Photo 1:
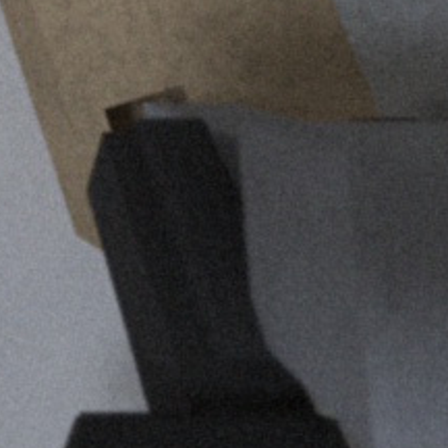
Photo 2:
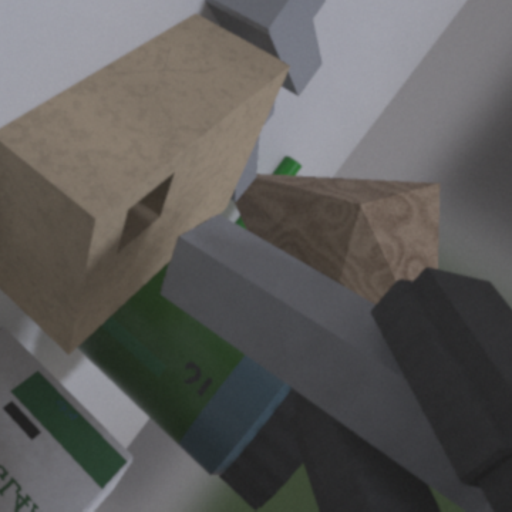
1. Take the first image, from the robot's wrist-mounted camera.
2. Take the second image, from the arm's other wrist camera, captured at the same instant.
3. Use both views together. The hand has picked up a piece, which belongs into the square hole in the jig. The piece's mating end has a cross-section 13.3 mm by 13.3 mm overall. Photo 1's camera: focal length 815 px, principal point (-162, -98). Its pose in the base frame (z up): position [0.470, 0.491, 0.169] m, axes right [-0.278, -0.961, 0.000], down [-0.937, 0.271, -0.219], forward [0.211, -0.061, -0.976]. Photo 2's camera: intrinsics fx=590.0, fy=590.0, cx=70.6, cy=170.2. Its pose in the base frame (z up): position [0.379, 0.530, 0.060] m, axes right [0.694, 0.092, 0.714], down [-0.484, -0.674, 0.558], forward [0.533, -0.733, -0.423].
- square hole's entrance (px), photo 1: (157, 138)
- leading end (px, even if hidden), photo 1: (189, 146)
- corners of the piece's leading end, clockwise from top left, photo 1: (147, 106), (227, 107), (233, 187), (152, 185)
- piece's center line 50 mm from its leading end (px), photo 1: (331, 216)
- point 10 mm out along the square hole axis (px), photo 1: (182, 142)
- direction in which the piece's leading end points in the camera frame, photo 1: [0.15, 0.16, 0.98]
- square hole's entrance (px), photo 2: (145, 213)
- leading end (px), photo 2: (187, 251)
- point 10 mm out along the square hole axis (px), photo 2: (186, 244)
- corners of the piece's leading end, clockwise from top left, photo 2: (177, 236), (213, 216), (195, 265), (161, 288)
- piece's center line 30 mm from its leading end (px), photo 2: (340, 350)
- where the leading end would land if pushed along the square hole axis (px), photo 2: (142, 217)
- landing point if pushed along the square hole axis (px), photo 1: (162, 141)
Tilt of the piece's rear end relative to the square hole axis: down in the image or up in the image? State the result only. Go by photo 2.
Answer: up
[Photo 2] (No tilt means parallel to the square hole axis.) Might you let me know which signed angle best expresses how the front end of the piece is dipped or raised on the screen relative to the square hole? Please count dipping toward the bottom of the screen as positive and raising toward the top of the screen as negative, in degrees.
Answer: +4.8°
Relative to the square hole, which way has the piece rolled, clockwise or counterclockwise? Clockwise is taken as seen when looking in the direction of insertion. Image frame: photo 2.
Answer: clockwise
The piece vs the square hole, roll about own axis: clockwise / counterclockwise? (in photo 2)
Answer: clockwise
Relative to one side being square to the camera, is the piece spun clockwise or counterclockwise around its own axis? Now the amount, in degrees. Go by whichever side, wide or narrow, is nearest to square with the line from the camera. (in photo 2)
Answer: counterclockwise, 35.8 deg
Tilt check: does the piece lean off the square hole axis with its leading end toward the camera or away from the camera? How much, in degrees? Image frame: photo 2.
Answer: away, 7.9 deg
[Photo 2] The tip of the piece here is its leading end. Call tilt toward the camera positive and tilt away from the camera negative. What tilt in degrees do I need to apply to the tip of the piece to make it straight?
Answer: +7.9°
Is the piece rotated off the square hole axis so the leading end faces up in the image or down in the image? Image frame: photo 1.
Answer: up
